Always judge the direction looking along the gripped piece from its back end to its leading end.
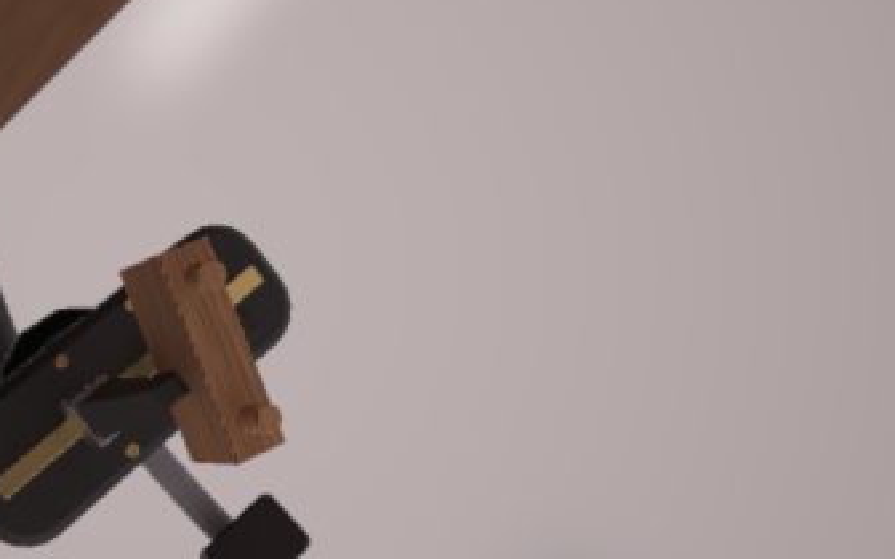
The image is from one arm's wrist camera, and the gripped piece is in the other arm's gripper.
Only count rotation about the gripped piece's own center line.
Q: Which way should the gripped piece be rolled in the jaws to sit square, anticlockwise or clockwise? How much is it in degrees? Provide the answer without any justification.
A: 17 degrees clockwise
